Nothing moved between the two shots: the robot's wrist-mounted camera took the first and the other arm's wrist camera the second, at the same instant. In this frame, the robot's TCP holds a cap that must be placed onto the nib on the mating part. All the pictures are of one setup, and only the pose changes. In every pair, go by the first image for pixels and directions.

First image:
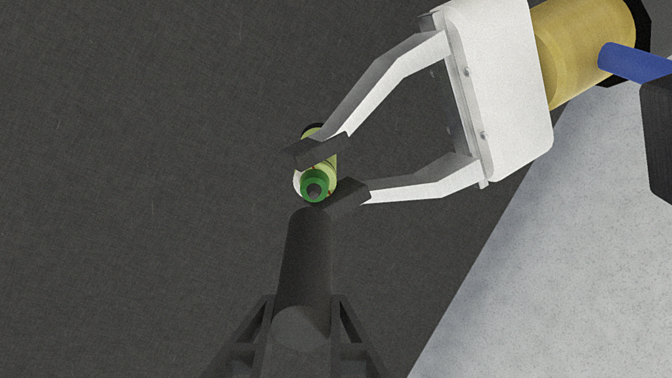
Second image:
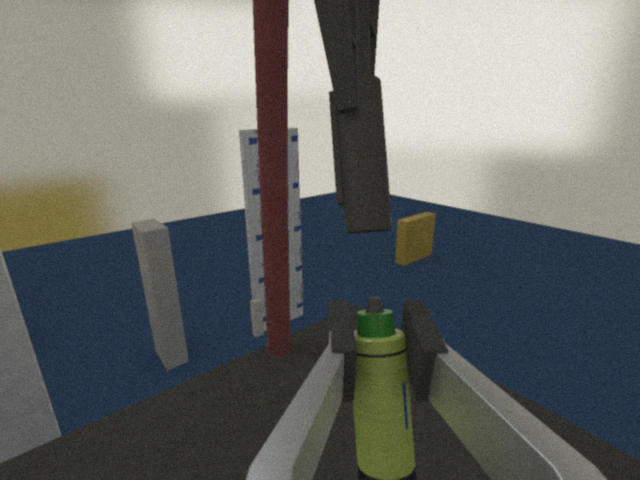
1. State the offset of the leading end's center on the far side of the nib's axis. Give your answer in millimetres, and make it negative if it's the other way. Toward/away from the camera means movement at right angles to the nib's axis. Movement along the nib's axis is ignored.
0.0

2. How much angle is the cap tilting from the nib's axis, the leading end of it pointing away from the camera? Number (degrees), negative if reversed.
0
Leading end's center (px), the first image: (310, 225)
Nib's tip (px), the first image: (313, 195)
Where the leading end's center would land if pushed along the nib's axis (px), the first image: (313, 195)
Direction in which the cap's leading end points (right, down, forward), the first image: [0.00, -0.47, 0.88]

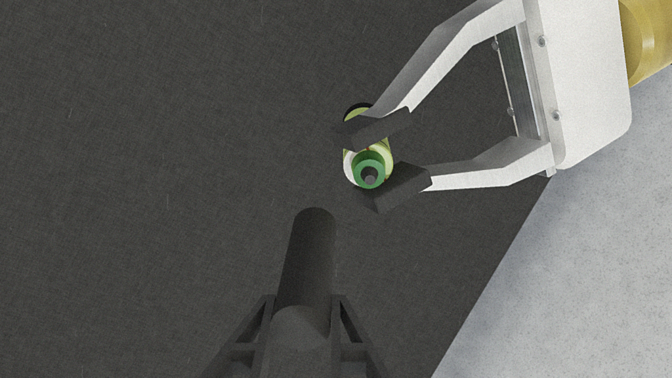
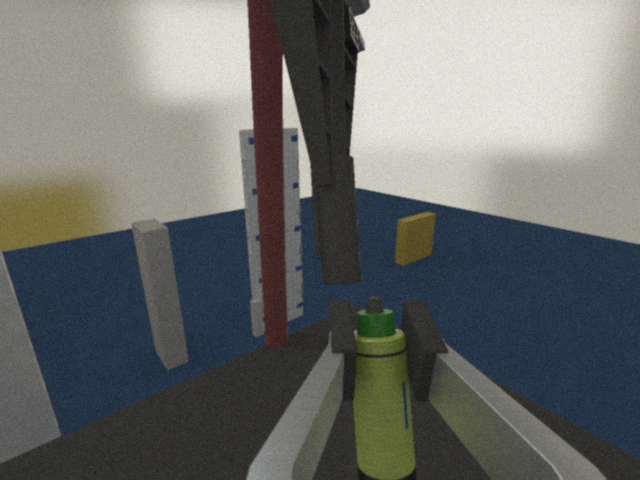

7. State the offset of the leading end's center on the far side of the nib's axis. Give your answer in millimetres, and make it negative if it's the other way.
+18.2

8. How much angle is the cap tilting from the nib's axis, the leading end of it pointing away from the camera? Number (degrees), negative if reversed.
0
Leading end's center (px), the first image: (315, 225)
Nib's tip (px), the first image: (370, 180)
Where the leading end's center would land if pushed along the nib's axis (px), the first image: (315, 220)
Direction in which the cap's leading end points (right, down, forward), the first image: [0.04, -0.46, 0.89]

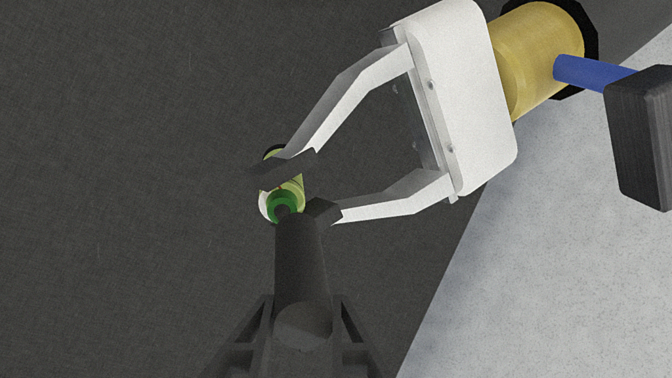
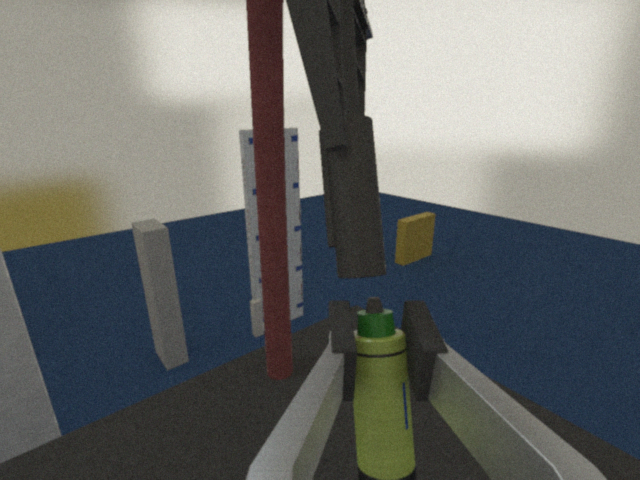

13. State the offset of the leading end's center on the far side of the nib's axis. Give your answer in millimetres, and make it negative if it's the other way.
+2.4

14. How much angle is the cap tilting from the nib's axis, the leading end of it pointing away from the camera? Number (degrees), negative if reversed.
-1
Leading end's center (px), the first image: (297, 231)
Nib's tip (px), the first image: (282, 216)
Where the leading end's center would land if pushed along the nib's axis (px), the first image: (296, 221)
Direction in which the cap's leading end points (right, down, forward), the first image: [-0.12, -0.40, 0.91]
